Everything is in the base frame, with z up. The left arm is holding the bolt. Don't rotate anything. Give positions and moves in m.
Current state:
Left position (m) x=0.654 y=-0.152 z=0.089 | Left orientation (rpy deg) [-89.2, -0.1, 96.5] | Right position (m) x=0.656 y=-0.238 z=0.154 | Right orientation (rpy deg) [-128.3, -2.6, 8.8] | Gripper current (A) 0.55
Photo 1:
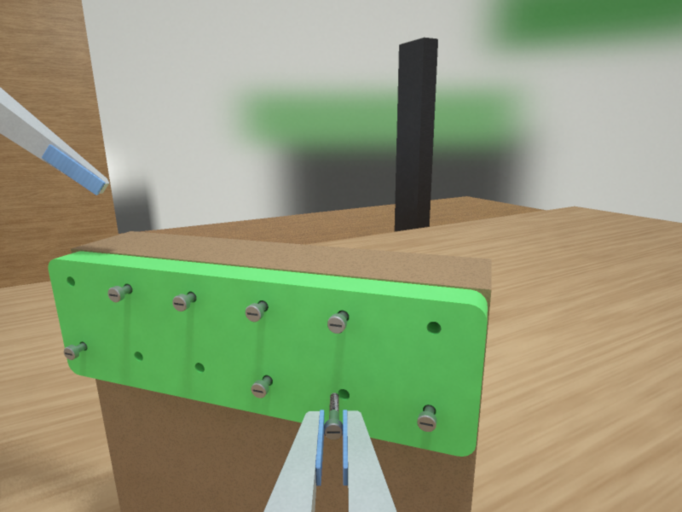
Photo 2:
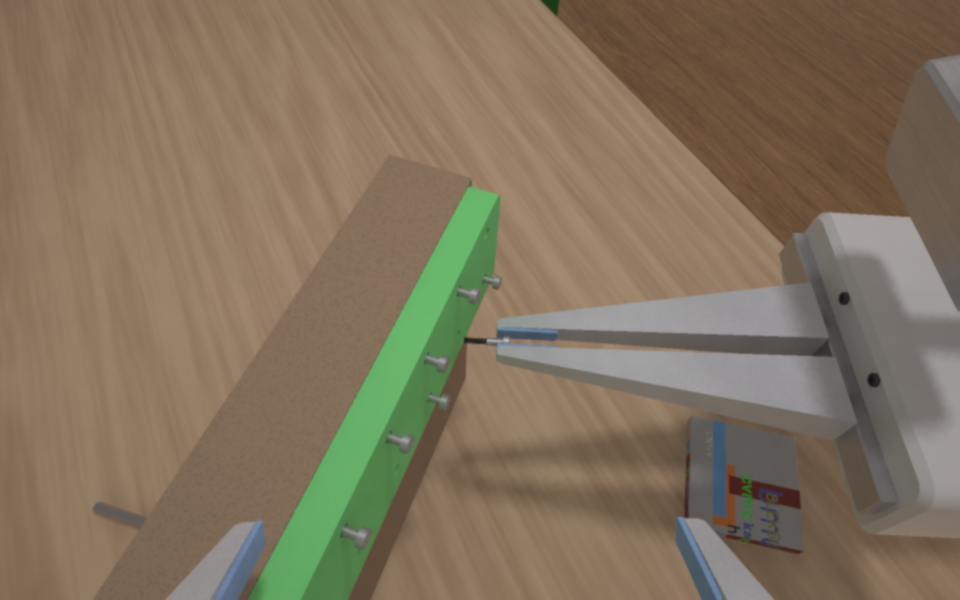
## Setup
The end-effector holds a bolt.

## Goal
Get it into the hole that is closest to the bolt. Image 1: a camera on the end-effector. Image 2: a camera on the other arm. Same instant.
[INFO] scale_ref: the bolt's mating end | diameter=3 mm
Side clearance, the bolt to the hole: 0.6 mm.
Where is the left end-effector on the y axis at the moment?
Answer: -0.152 m

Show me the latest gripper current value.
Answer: 0.55 A
